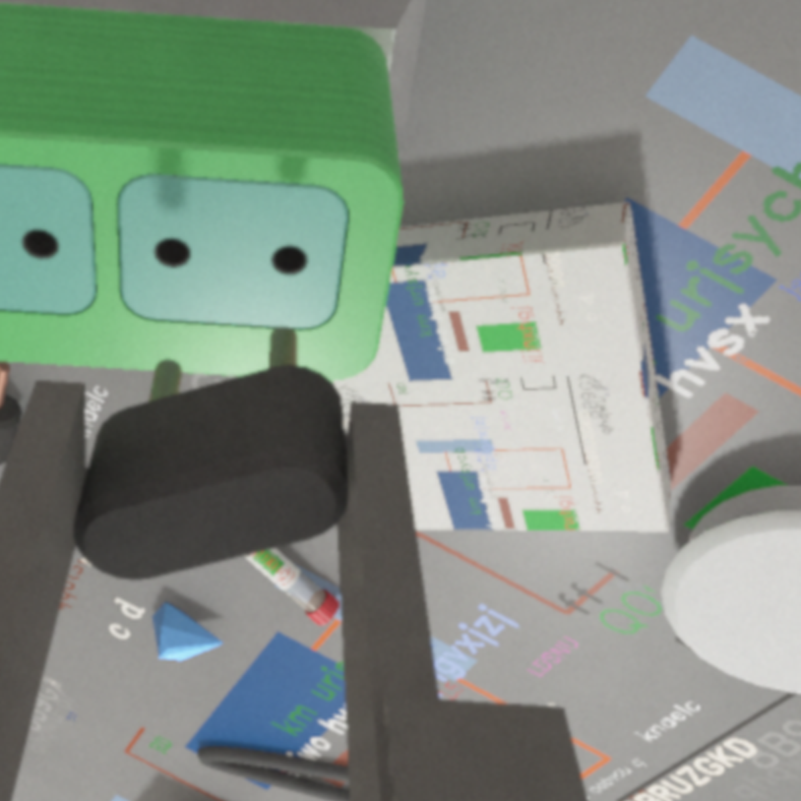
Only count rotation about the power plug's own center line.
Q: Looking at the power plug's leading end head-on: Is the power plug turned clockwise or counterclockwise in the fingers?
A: clockwise

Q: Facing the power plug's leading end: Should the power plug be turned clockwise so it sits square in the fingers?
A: no
